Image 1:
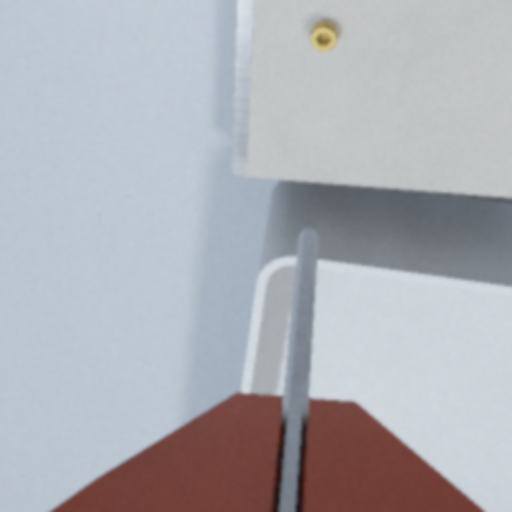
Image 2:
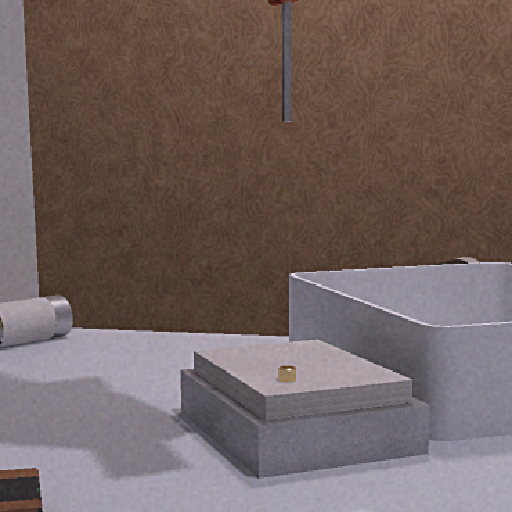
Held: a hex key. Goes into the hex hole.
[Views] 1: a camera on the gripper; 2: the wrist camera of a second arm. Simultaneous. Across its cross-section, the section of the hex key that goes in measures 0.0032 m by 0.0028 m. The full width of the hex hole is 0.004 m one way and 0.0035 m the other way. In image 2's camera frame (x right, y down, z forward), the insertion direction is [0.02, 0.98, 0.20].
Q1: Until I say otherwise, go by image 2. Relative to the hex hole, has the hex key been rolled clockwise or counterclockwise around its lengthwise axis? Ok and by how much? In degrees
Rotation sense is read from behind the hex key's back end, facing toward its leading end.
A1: Can't tell exactly from this view: somewhere between 21.0° clockwise and 17.0° counterclockwise. A closer look or another angle would help.
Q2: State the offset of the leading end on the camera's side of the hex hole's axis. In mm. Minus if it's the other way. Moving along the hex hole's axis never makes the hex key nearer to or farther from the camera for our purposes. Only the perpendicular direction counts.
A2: 0
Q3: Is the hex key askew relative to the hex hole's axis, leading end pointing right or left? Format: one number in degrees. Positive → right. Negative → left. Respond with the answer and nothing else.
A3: 0.1
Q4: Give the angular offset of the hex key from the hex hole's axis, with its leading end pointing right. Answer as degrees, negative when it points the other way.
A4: 0.1
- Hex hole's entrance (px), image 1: (323, 39)
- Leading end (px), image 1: (308, 235)
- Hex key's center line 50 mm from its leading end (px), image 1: (289, 480)
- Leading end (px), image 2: (287, 122)
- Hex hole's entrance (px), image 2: (287, 367)
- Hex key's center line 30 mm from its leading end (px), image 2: (286, 33)
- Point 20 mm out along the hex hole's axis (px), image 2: (287, 314)
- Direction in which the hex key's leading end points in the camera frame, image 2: [0.02, 0.98, 0.20]
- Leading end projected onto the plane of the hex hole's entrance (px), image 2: (286, 367)
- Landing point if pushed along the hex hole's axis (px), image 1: (324, 39)
